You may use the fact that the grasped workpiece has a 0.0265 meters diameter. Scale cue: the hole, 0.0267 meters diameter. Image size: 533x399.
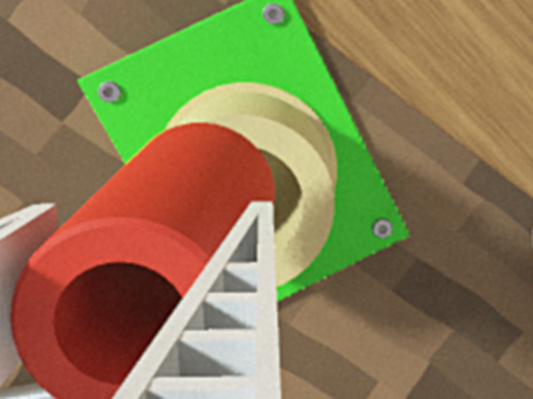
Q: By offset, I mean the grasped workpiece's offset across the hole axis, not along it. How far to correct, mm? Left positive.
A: -7.9 mm
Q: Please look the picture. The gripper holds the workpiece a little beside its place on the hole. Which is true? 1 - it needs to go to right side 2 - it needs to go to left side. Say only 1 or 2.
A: 1
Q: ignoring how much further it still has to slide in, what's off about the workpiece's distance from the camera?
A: it's too close
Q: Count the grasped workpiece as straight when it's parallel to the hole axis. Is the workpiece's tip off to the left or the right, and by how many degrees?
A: The right, 4°
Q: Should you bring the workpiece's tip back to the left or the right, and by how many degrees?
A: The left, 4°
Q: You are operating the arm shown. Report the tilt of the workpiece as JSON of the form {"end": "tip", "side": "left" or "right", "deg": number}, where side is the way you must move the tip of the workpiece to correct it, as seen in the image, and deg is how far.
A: {"end": "tip", "side": "left", "deg": 4}
